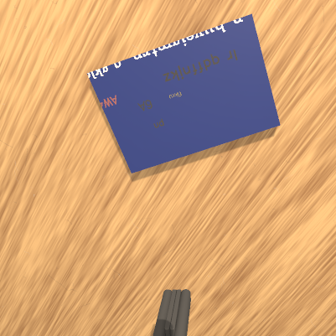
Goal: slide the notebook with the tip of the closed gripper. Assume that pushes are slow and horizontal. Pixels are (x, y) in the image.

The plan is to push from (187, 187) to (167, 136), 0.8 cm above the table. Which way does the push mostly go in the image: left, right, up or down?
up

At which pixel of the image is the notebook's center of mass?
(187, 99)

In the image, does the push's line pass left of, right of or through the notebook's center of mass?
Left of it

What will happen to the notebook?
It slides, and turns clockwise by about 15° (seen from above).
